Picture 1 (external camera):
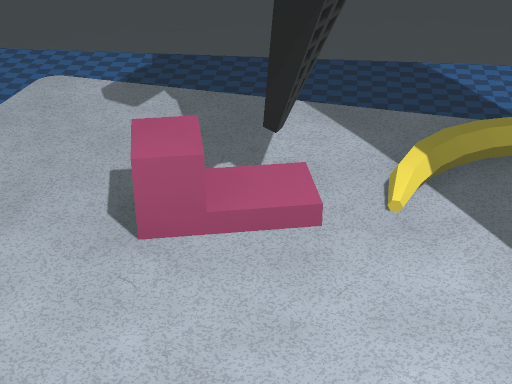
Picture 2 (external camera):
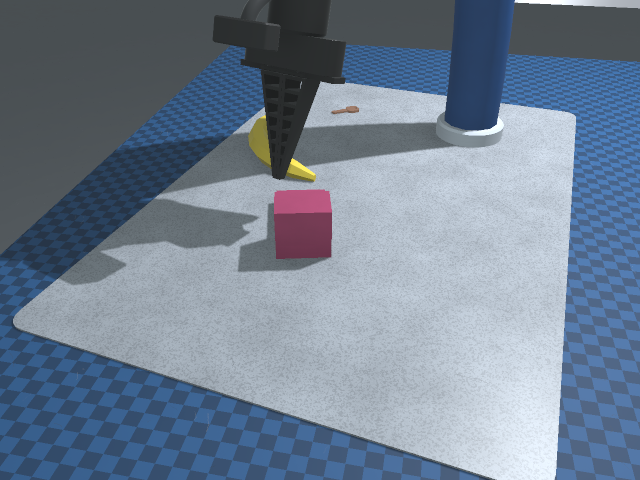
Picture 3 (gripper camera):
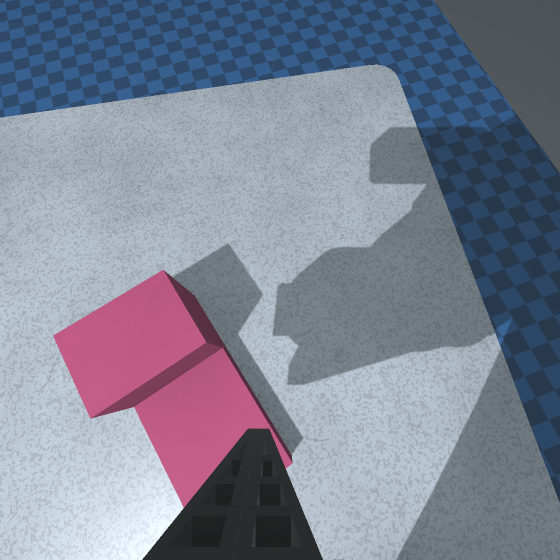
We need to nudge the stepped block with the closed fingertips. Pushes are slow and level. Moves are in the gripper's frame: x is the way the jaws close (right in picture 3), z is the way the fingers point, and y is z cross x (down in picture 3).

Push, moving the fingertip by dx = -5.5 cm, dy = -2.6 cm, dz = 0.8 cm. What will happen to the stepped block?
It slides along with almost no turn.

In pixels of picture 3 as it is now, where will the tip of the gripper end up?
[139, 372]

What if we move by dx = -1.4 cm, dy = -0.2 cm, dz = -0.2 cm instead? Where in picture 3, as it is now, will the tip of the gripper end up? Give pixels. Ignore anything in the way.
[224, 438]

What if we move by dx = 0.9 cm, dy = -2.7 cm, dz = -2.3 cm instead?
[278, 397]

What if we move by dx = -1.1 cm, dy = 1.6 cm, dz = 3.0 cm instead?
[242, 439]

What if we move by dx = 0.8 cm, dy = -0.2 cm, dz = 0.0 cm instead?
[277, 436]

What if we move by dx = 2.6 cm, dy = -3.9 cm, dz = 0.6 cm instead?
[318, 345]

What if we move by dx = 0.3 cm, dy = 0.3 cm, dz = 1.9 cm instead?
[267, 425]
